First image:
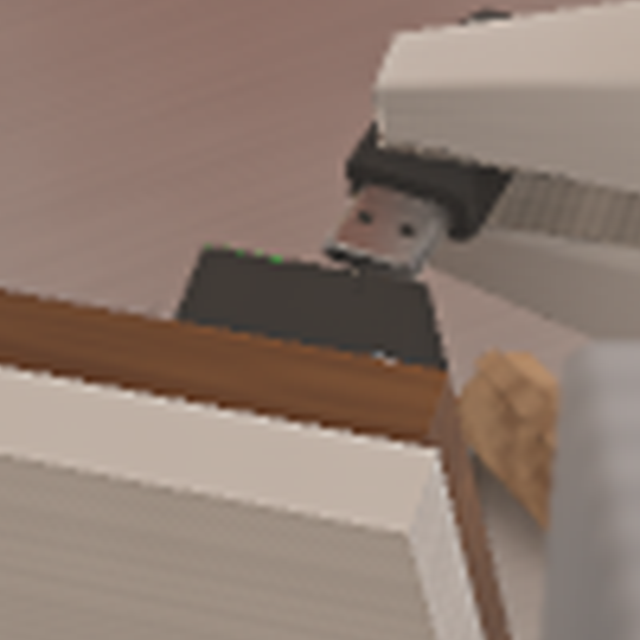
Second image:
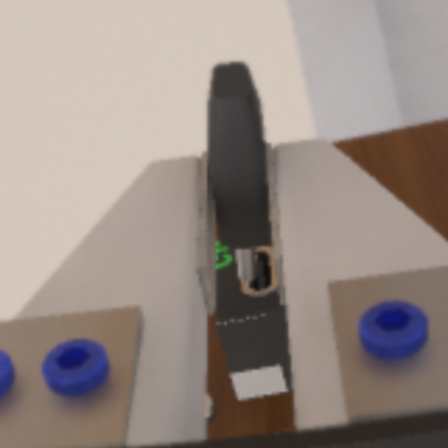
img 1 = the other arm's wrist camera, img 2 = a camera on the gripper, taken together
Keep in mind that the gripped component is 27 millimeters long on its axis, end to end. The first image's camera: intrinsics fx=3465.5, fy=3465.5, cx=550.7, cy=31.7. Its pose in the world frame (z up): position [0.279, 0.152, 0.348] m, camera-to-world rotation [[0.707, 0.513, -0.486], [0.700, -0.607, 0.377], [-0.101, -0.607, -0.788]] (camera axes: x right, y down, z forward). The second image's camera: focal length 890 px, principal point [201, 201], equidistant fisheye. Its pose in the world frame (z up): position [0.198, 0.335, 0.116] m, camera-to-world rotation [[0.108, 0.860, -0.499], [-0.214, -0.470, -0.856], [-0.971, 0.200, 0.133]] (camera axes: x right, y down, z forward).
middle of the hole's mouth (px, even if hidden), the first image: [328, 305]
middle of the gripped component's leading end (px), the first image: [367, 264]
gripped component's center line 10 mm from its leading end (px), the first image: [425, 177]
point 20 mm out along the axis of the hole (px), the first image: [403, 100]
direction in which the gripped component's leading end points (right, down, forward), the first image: [-0.42, 0.65, -0.63]
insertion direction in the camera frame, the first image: [-0.27, 0.78, -0.57]
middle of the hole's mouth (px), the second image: [259, 270]
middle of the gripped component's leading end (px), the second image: [247, 259]
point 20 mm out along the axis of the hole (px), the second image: [225, 139]
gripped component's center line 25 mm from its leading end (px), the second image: [232, 97]
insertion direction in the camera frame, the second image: [0.24, 0.83, 0.50]
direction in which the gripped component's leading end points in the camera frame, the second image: [0.10, 0.76, 0.64]
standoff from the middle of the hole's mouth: 4 mm
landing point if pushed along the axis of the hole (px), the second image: [253, 281]
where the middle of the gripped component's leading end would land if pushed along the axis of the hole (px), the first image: [353, 303]
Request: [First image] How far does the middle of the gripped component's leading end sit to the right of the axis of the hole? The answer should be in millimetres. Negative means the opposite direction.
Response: +2
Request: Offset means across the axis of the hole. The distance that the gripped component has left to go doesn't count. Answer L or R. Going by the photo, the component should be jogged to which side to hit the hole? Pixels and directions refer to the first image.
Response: L
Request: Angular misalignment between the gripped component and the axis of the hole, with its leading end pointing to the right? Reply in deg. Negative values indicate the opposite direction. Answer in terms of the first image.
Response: -11.0
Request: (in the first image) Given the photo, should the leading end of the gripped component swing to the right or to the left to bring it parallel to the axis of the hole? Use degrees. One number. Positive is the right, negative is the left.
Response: +11.0
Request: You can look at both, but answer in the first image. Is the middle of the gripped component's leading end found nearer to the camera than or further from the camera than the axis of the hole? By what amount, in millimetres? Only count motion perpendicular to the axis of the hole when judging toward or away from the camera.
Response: nearer, 2 mm
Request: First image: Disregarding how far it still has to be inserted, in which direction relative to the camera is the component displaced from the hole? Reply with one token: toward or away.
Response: toward
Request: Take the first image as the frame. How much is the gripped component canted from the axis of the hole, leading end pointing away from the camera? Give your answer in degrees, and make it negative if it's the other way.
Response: -4.9
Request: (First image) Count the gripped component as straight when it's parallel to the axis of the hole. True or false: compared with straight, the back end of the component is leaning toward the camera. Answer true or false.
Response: false
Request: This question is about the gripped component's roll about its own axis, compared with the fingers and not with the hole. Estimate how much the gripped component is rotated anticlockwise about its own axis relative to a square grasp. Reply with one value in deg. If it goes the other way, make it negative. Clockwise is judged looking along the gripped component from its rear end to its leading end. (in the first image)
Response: 0.0
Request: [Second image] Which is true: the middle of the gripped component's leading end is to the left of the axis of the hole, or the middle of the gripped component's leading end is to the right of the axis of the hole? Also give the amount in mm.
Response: left, 1 mm
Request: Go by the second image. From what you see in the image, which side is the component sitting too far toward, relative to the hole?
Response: The left
